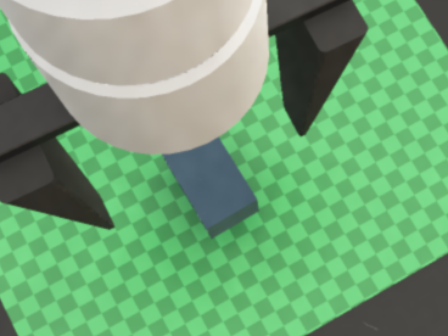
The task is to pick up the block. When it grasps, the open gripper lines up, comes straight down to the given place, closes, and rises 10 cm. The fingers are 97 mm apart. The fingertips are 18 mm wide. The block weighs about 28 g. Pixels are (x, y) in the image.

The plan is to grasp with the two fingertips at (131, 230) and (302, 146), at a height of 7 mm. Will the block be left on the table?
No.
